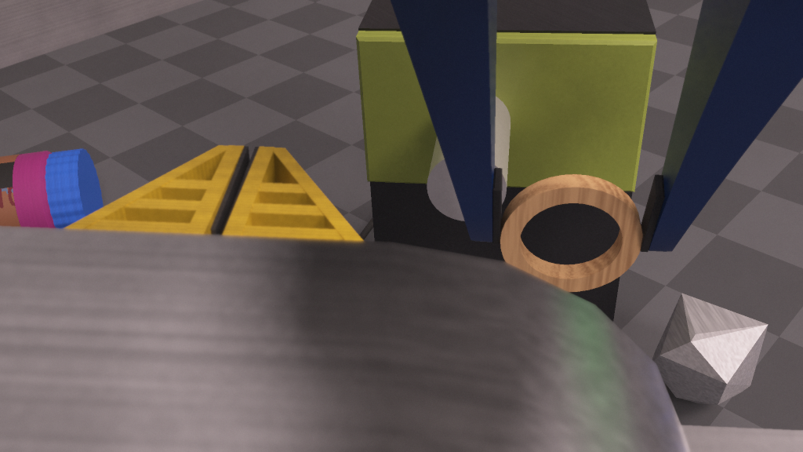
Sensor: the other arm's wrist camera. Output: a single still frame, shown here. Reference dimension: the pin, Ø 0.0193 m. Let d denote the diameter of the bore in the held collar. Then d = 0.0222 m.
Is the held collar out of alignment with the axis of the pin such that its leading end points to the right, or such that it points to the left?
left
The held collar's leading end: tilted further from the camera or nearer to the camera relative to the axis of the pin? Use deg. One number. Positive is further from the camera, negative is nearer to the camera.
-5
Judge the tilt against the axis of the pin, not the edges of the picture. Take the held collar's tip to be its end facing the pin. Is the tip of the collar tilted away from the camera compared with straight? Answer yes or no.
no
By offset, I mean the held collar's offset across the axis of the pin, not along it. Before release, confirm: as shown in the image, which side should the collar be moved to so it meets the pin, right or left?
Left
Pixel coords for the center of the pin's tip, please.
(466, 188)
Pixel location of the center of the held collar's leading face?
(569, 228)
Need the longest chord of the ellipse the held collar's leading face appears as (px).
139 px
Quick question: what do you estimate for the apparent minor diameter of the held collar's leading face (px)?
104 px
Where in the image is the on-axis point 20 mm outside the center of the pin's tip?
(459, 236)
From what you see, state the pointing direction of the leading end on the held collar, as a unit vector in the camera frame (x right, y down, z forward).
[0.10, -0.64, 0.76]
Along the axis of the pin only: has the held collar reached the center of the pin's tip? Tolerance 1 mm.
no
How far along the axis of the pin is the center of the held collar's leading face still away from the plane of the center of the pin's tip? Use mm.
14 mm
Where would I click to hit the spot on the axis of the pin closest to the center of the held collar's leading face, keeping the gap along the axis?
(461, 222)
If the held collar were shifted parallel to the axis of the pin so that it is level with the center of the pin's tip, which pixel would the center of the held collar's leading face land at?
(567, 193)
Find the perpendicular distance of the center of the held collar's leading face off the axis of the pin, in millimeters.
24 mm
